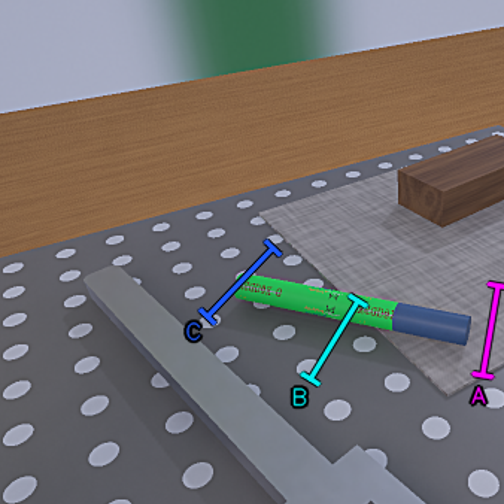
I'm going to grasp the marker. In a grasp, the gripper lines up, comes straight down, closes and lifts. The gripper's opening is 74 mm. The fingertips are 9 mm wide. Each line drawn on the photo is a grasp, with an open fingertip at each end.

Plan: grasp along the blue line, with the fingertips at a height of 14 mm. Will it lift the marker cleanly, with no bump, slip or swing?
No.
